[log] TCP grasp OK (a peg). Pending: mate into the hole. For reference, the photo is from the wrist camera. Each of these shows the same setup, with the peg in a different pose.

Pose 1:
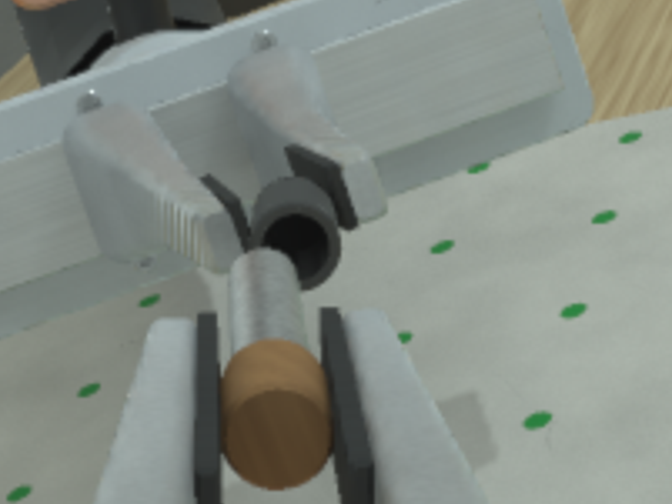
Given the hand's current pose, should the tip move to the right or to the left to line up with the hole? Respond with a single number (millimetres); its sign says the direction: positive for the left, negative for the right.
-3.6

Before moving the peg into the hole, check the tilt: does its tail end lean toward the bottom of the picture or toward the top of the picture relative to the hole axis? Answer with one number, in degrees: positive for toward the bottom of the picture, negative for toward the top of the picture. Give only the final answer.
6

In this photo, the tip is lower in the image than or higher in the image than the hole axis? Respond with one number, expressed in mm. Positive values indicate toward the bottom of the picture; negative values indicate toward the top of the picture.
0.3

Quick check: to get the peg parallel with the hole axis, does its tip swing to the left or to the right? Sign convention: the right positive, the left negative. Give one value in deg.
2

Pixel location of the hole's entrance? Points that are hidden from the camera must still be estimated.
[295, 247]

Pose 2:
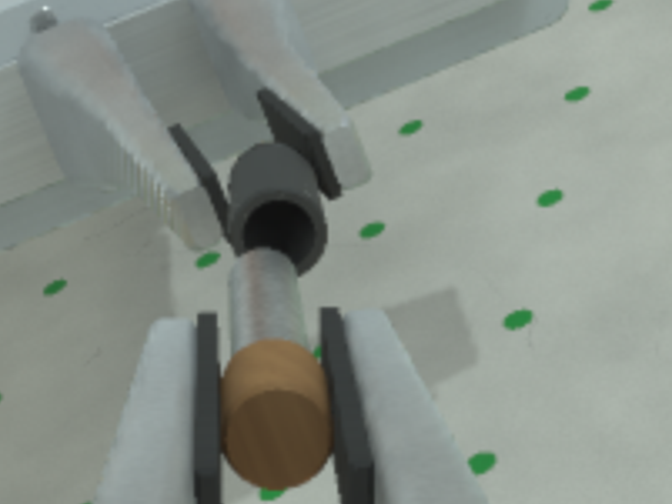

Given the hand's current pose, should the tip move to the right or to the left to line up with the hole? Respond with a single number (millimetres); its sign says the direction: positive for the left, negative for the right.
-1.9

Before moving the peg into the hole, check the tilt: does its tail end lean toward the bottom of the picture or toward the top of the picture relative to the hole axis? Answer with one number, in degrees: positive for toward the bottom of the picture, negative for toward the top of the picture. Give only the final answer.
0

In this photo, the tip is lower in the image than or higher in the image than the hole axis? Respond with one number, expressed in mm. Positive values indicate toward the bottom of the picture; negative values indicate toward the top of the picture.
2.8

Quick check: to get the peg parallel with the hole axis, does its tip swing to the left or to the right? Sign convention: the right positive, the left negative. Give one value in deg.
0

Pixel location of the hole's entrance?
[279, 235]

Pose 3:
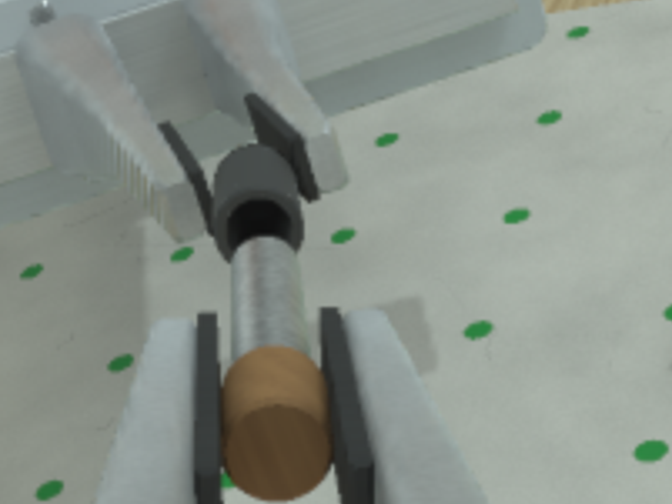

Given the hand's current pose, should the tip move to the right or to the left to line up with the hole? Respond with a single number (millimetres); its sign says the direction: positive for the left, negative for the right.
0.1

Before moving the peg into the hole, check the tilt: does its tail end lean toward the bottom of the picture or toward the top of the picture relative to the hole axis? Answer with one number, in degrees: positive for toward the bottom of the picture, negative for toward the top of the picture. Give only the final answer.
3

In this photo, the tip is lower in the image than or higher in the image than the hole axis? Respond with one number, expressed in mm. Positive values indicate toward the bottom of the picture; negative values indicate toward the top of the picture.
-1.7

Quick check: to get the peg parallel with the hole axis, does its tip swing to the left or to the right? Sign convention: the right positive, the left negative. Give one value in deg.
0

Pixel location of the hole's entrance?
[259, 231]

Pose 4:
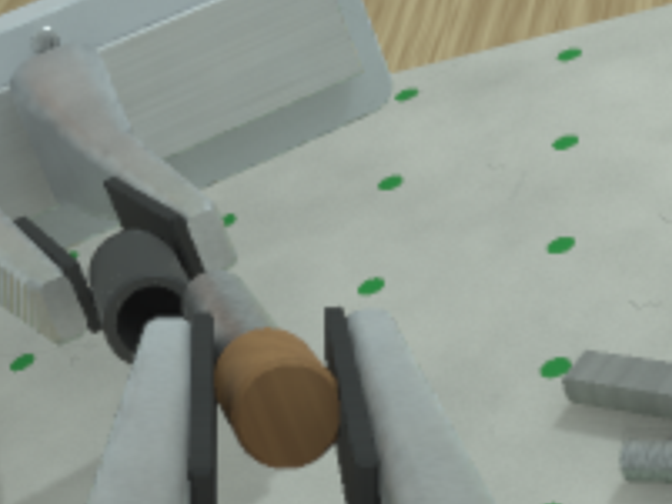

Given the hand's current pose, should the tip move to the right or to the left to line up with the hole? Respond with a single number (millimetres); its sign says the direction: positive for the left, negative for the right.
6.2

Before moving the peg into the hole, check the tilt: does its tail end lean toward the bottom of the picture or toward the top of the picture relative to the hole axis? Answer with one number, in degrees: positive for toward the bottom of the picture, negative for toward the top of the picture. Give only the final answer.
-2

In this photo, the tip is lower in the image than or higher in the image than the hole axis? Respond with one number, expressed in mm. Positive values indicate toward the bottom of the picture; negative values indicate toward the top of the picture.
-2.4

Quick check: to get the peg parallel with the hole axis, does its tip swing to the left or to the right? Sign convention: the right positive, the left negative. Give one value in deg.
0

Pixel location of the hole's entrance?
[153, 322]
